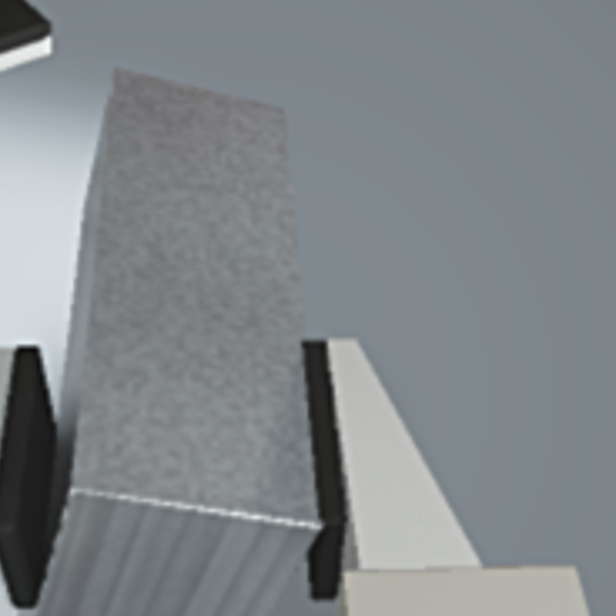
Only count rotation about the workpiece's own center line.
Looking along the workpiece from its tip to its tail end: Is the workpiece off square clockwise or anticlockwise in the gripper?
anticlockwise
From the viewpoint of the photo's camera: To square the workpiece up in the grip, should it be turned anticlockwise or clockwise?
anticlockwise
